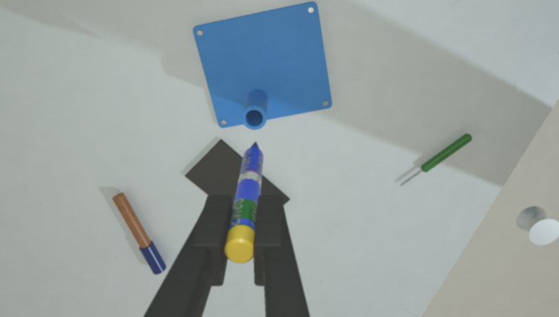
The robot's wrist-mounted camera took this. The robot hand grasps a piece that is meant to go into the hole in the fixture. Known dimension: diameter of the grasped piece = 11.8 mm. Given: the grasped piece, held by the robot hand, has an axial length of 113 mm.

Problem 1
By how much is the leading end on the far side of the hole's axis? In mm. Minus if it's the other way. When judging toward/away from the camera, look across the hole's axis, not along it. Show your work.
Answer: Leading end at (255, 142), hole at (254, 118)
Gap along the axis ≈ 38.8 mm
Pushed straight in, it lands at (258, 121)
Its miss has a component of 2.9 px away from the camera
Scale that way ≈ 1.32 px/mm
Offset = 2.9 / 1.32 = 2.2 mm
Answer: +2.2
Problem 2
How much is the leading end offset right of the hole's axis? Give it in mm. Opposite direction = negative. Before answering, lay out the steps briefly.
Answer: Leading end at (255, 142), hole at (254, 118)
Gap along the axis ≈ 38.8 mm
Pushed straight in, it lands at (258, 121)
Its miss has a component of 4.9 px right
Scale that way ≈ 1.4 px/mm
Offset = 4.9 / 1.4 = 3.5 mm
Answer: +3.5
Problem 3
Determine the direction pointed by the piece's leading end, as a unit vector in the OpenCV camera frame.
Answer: [0.00, -0.41, 0.91]
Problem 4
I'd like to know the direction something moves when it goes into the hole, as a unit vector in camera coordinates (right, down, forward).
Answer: [0.00, -0.41, 0.91]
